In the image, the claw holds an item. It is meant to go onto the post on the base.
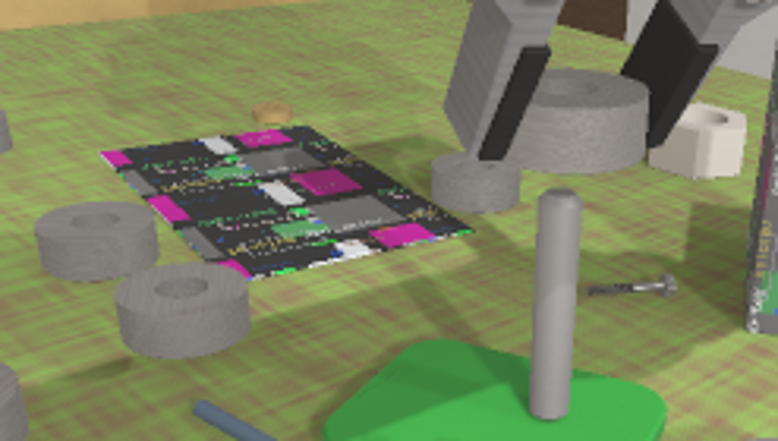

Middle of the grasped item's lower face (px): (564, 149)
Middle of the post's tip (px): (560, 191)
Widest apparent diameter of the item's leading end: 161 px
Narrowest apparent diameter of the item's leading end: 48 px
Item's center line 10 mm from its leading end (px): (566, 100)
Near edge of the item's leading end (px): (562, 175)
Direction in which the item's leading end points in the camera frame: [-0.06, 0.89, 0.45]
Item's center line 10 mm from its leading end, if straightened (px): (567, 100)
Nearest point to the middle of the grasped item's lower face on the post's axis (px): (563, 147)
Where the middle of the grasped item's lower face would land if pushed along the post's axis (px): (561, 193)
